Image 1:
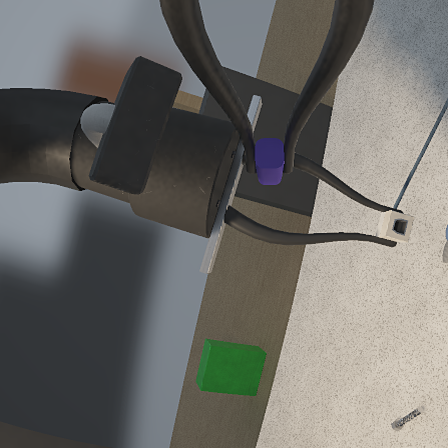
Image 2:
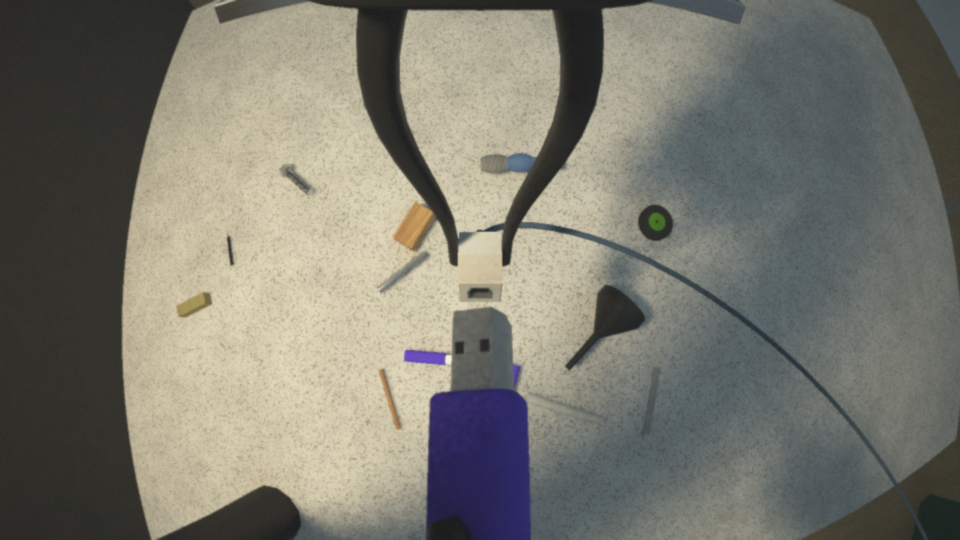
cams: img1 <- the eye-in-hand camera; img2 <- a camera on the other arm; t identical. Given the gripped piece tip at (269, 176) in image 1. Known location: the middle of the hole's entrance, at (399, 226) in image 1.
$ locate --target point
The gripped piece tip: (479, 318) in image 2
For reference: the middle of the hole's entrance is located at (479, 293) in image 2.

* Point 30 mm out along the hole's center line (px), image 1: (416, 223)
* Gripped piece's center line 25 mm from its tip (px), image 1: (269, 167)
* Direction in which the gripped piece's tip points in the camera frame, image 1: [0.03, 0.16, 0.99]
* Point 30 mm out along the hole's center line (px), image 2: (479, 364)
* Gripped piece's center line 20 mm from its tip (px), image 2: (479, 456)
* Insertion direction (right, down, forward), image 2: [0.00, -0.86, 0.51]
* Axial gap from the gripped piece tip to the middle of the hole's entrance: 0.050 m
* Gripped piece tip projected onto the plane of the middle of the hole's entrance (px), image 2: (479, 109)
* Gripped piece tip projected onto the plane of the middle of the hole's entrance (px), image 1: (269, 190)
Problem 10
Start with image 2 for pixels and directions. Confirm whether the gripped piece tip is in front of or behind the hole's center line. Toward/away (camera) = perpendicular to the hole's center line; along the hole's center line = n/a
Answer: In front
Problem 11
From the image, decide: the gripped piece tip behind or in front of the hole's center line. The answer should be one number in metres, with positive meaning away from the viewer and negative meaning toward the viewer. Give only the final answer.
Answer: -0.088
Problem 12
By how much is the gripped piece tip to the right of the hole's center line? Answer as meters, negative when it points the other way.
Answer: 0.000
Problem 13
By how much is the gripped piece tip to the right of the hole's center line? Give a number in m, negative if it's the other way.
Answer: 0.000
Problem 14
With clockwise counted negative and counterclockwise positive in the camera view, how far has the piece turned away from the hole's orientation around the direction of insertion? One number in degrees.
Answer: +16°
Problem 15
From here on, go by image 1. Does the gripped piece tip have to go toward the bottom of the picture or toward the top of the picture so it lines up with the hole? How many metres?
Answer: Down, 0.025 m
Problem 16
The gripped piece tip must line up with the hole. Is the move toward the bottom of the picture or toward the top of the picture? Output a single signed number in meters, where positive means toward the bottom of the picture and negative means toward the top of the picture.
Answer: +0.025
